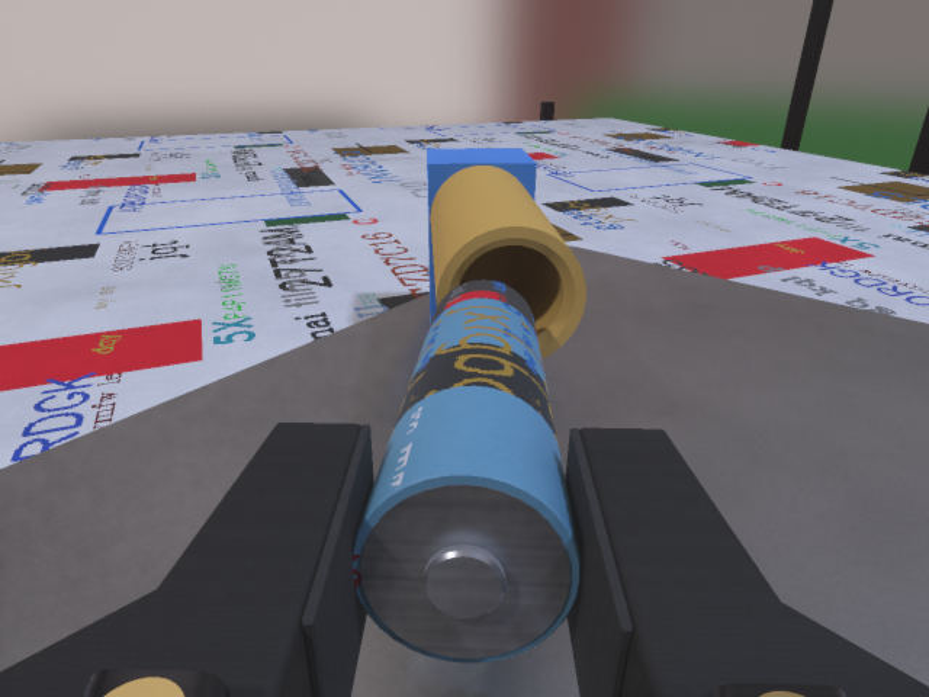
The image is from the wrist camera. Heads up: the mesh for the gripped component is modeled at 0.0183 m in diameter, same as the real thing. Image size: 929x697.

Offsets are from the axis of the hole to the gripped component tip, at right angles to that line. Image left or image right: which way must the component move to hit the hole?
Image right

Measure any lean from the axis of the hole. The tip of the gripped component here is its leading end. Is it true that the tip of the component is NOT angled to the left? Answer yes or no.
yes

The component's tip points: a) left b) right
b

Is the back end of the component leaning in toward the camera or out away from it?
toward

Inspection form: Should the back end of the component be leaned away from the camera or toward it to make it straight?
The back end should be leaned 9° away from the camera.

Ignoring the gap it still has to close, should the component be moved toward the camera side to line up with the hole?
Yes

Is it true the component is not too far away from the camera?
No

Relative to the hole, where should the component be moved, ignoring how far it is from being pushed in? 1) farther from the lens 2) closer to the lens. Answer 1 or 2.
2
